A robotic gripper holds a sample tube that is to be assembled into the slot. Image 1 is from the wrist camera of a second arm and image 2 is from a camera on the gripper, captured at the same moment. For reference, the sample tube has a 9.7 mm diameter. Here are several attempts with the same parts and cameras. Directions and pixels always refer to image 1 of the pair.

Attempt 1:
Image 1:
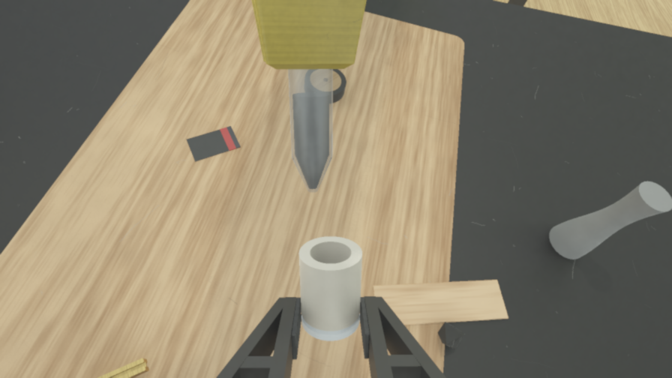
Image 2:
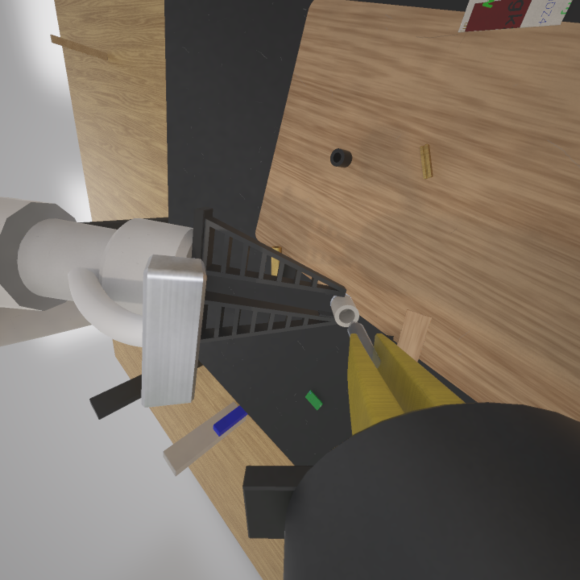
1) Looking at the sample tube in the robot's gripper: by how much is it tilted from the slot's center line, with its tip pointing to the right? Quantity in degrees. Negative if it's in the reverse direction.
0.0
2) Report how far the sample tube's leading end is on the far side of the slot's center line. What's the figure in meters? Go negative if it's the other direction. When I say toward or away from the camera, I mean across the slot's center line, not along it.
-0.0011
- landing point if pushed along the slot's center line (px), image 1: (314, 254)
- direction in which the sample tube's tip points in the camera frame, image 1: [-0.01, 0.93, 0.37]
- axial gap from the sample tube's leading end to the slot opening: 0.0184 m

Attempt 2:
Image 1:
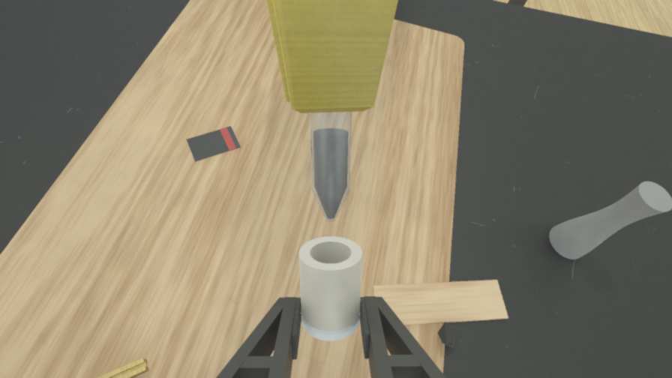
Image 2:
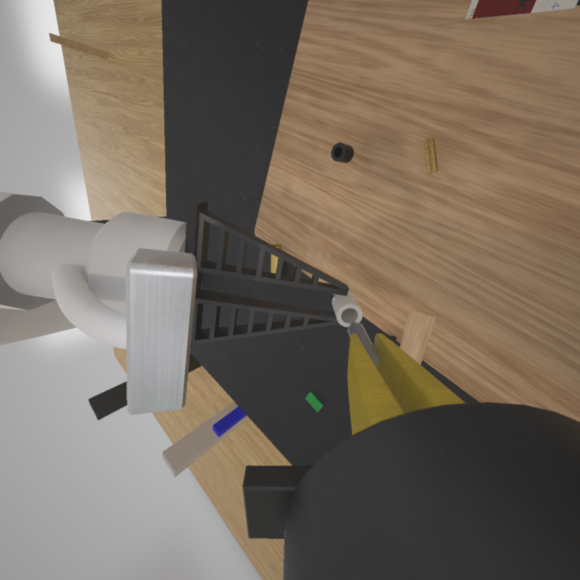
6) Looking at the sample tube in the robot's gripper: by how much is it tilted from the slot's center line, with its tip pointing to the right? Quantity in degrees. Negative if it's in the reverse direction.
0.0
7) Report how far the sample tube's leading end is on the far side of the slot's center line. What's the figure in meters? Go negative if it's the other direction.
0.0000
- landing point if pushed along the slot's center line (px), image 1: (330, 252)
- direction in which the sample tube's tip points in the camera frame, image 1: [-0.01, 0.93, 0.37]
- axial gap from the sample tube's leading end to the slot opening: 0.0097 m

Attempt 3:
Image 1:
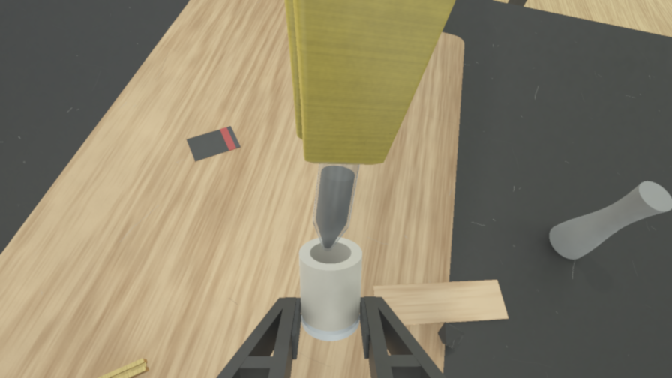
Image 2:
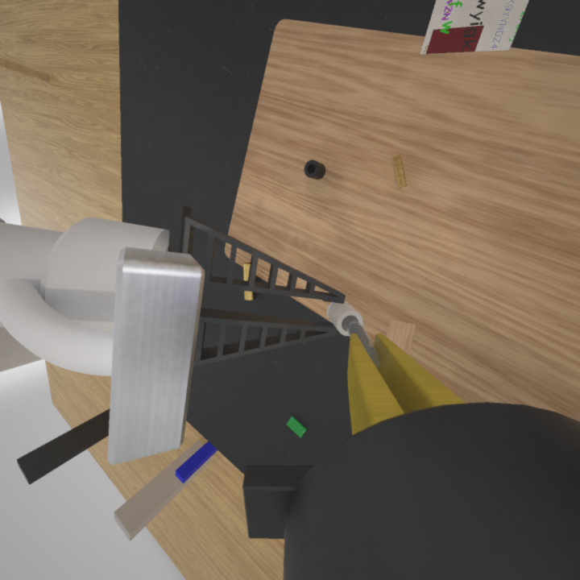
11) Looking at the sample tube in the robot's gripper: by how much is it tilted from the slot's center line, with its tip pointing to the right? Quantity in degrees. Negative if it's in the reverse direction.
-6.7
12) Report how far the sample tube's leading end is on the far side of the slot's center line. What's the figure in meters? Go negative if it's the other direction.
+0.0013
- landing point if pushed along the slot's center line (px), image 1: (327, 249)
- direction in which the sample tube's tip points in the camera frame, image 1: [-0.13, 0.86, 0.49]
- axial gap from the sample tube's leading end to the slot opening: 0.0004 m
